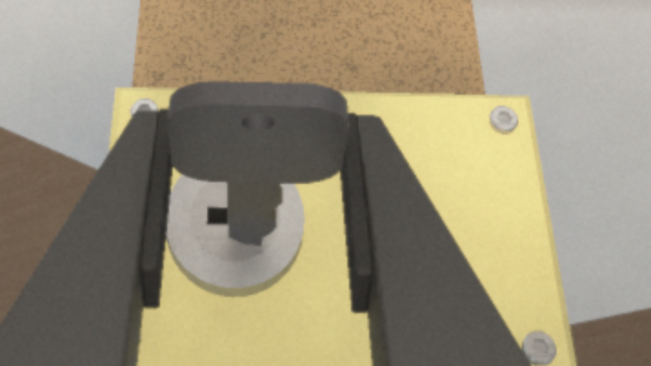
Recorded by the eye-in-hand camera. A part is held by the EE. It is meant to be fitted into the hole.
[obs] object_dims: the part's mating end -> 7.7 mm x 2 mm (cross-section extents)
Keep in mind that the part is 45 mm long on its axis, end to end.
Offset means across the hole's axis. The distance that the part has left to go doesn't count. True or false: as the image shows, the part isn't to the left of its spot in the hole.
True

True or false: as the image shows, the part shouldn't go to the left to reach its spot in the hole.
False

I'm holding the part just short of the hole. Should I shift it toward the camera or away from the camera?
I should shift it away from the camera.

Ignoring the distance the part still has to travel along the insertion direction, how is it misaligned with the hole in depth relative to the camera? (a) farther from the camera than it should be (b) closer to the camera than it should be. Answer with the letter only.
b

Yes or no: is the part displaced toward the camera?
Yes
